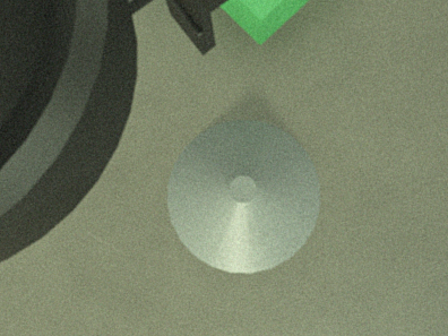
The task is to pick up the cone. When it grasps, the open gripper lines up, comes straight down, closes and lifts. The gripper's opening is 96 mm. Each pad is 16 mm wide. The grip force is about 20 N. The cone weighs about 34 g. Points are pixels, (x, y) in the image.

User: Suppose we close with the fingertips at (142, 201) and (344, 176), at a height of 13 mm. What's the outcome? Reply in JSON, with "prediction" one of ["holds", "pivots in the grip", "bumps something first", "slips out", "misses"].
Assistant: {"prediction": "slips out"}
